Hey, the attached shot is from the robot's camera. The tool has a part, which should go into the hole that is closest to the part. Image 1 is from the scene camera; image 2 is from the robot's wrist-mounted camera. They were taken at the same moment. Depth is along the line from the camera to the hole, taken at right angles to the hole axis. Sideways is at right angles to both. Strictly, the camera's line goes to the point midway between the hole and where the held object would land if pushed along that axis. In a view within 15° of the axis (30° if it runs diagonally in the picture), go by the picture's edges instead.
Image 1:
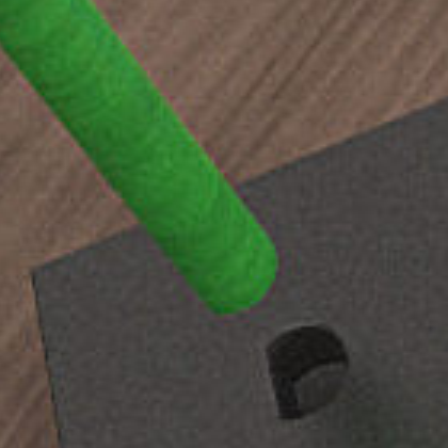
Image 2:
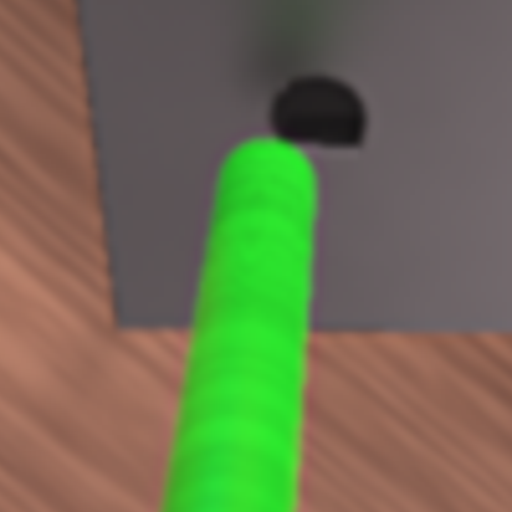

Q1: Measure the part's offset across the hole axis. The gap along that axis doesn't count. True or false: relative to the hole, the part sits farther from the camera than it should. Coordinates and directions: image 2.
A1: True
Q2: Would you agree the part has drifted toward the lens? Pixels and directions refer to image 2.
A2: No
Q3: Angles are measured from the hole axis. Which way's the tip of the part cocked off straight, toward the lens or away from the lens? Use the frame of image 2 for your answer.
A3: Away
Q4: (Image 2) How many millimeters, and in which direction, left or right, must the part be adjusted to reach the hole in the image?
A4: 3.6 mm, right
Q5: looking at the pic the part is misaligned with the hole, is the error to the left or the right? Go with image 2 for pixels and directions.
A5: to the left
